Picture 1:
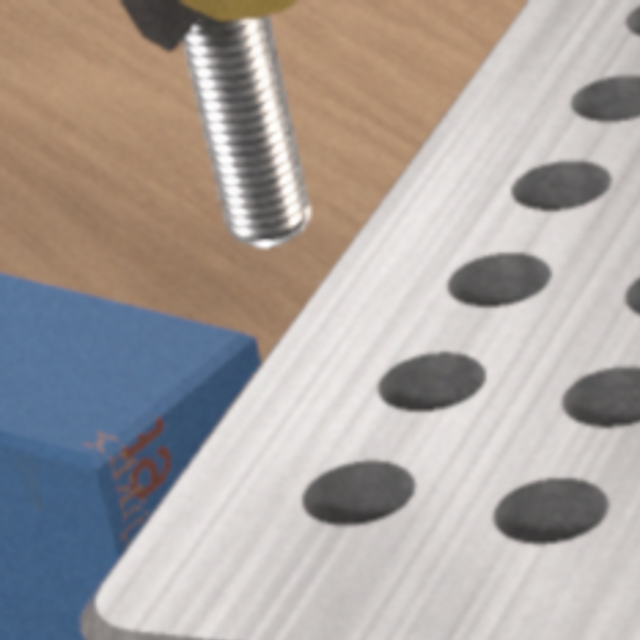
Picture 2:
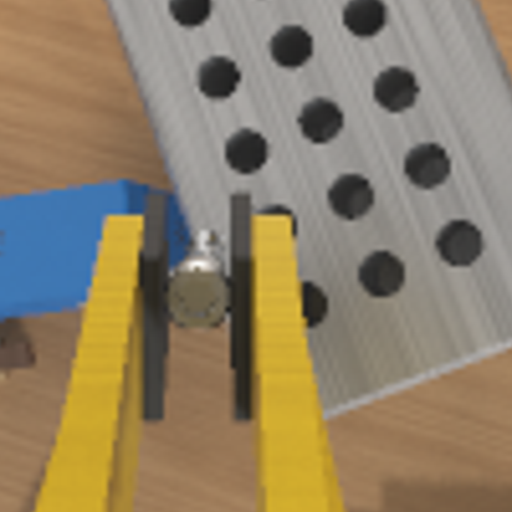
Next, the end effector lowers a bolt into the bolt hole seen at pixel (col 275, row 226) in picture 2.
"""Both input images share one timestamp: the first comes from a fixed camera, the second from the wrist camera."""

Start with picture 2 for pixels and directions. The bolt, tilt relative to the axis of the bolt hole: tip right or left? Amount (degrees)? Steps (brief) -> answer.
Tip at (206, 248)
30 mm back along its center line: (199, 286)
If it were straight, that would be at (147, 239)
The difference has a component of 49.7 px right
At about 8.44 px/mm, that's 49.7 / 8.44 = 5.9 mm
Its back end leans asin(5.9 / 30) = 11° that way, so its tip points left
Answer: left, 11°
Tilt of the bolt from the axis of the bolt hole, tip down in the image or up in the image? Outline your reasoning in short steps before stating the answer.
Tip at (206, 248)
30 mm back along its center line: (199, 286)
If it were straight, that would be at (147, 239)
The difference has a component of 47.2 px down in the image
At about 8.83 px/mm, that's 47.2 / 8.83 = 5.3 mm
Its back end leans asin(5.3 / 30) = 10° that way, so its tip points up in the image
Answer: up
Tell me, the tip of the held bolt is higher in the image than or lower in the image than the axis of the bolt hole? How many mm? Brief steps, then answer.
Tip at (206, 248), bolt hole at (275, 226)
Gap along the axis ≈ 10.6 mm
Pushed straight in, it lands at (222, 251)
Its miss has a component of 23.7 px down in the image
Scale that way ≈ 7.18 px/mm
Offset = 23.7 / 7.18 = 3.3 mm
Answer: lower, 3.3 mm
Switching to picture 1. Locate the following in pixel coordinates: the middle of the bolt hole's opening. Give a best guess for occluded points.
(432, 381)
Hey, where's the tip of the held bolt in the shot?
(268, 218)
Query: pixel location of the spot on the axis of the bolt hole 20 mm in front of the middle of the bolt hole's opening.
(376, 74)
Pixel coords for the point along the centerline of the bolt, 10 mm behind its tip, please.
(239, 88)
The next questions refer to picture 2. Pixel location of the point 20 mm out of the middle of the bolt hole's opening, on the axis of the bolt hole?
(247, 219)
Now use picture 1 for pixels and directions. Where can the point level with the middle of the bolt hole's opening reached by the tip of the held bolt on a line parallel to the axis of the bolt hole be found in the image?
(301, 374)
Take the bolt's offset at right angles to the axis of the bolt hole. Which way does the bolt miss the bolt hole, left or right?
left
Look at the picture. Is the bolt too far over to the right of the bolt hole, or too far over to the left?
left
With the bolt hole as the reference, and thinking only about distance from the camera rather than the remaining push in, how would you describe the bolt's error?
Further from the camera than the target
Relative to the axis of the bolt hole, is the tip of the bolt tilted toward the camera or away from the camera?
away
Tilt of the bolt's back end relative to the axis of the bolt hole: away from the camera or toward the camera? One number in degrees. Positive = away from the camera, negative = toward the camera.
-15
